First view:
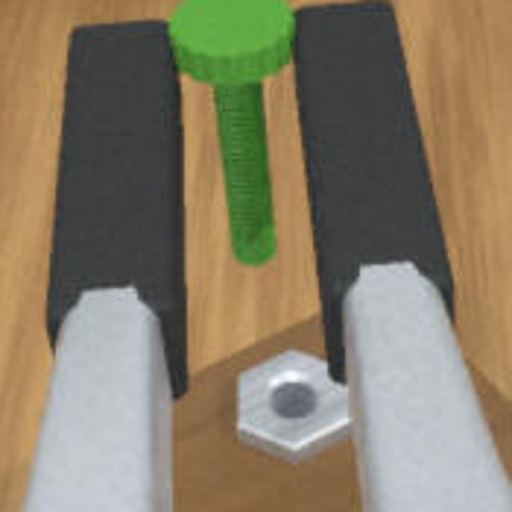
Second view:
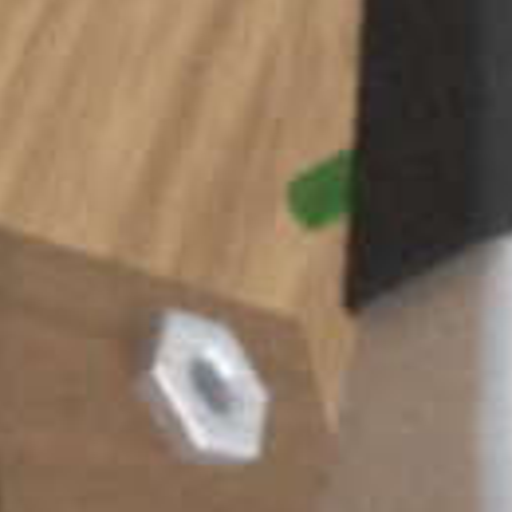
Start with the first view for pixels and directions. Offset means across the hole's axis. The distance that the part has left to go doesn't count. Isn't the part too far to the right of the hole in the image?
No

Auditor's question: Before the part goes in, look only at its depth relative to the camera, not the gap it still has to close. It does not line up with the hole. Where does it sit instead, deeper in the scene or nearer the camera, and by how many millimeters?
Deeper in the scene, 12 mm

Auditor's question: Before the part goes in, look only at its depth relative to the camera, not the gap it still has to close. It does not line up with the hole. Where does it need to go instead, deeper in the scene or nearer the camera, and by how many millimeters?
Nearer the camera, 12 mm

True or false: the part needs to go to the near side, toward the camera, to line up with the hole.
True
